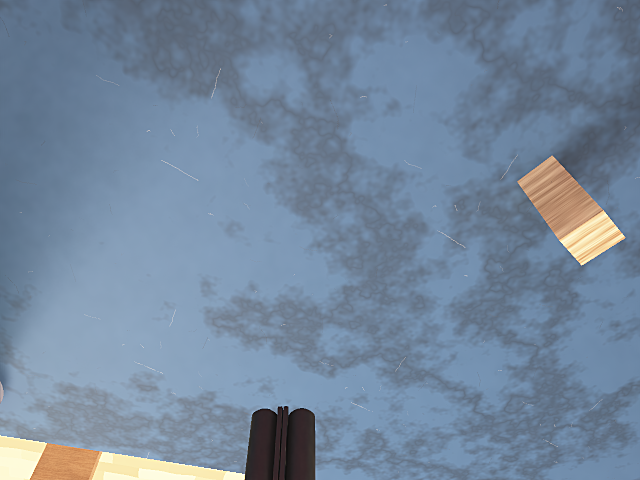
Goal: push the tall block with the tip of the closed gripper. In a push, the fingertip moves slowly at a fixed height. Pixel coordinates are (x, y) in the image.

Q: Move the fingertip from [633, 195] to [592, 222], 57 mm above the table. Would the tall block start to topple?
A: Yes
